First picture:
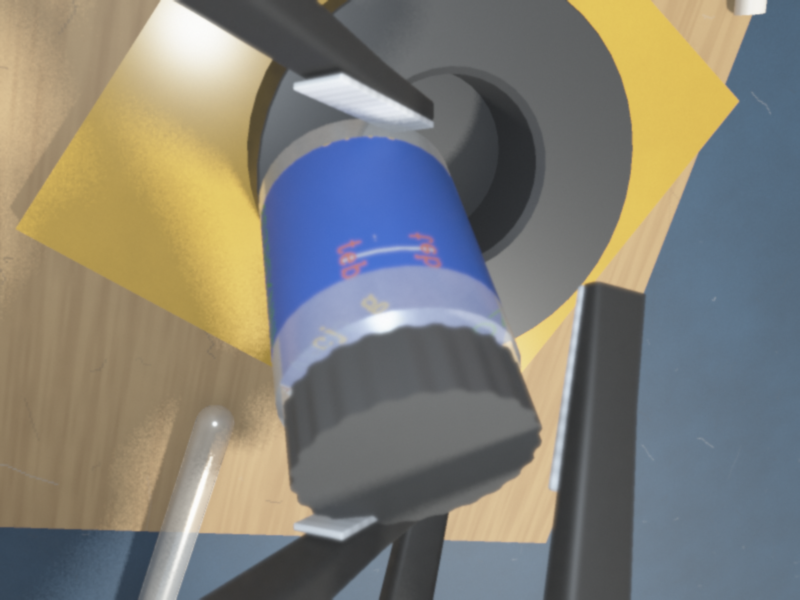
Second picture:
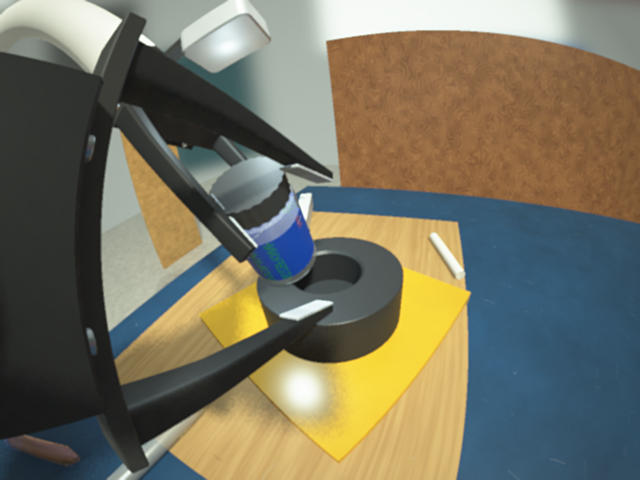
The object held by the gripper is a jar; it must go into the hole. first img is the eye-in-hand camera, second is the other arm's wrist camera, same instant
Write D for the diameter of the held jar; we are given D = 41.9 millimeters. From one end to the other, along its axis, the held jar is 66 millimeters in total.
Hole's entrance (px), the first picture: (450, 176)
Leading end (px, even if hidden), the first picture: (355, 196)
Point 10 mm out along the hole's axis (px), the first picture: (465, 184)
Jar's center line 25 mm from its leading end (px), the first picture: (374, 277)
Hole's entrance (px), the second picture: (326, 269)
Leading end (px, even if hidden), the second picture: (285, 258)
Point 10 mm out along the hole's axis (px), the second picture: (324, 256)
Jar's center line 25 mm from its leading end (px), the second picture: (272, 234)
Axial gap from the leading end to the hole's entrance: 10.3 mm
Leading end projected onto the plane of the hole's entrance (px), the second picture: (288, 271)
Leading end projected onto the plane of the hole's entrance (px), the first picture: (346, 186)
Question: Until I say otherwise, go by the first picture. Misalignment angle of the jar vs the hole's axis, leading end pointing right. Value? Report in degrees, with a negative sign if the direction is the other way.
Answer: 3
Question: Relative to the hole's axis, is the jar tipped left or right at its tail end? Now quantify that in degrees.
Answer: 3° left
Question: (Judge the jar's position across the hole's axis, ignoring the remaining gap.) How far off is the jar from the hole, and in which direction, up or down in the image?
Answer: 1.1 mm down
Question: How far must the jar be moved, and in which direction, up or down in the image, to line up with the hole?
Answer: 1.1 mm up
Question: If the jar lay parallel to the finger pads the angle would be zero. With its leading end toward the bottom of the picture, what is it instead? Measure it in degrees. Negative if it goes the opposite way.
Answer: -47
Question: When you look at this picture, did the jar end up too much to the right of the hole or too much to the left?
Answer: left
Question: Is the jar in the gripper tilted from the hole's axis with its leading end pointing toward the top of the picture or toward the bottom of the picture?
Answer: Up
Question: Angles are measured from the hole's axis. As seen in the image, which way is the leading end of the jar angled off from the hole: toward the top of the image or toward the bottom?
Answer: top
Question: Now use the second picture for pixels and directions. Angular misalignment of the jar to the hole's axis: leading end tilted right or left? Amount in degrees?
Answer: 9° right
